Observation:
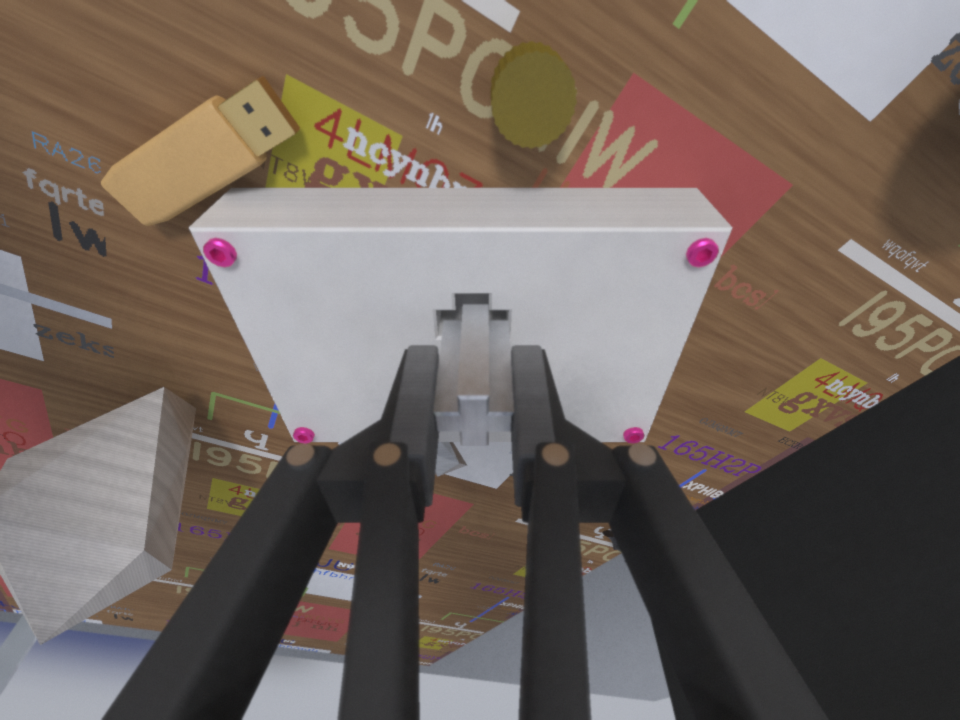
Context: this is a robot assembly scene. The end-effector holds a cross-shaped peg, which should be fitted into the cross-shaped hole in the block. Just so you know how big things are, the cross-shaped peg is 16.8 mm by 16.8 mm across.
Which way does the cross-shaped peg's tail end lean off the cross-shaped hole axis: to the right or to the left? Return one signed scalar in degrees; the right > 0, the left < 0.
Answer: 0
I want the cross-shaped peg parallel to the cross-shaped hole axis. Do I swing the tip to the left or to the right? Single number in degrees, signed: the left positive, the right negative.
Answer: 0
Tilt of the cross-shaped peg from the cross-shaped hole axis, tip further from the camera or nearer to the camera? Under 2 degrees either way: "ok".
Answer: ok
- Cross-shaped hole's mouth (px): (472, 325)
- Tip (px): (476, 328)
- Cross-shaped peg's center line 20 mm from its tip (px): (474, 383)
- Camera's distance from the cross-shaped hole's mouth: 11.8 cm
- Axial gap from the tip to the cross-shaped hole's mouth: 1.6 mm
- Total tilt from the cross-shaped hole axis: 0 degrees
